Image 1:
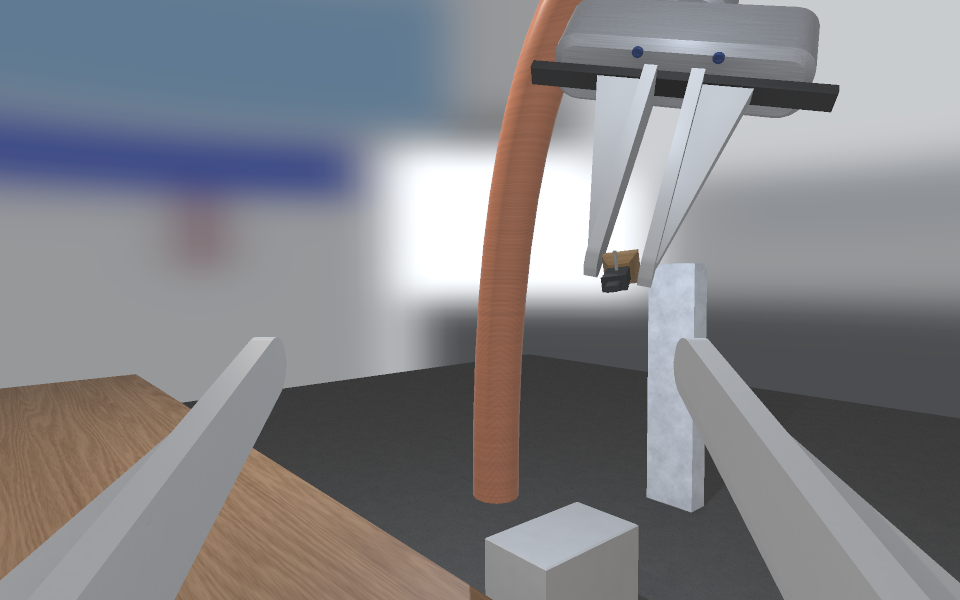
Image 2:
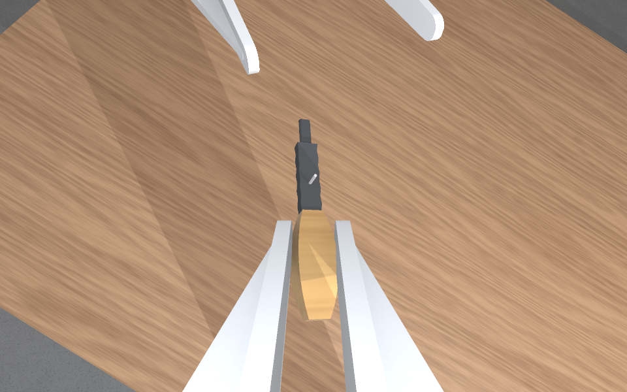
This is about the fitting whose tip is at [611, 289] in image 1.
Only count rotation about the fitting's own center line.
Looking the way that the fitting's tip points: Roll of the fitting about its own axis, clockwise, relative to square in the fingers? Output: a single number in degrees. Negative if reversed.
17
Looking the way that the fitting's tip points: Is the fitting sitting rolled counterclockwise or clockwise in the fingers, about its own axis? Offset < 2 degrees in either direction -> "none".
Clockwise
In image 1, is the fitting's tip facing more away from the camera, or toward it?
Toward
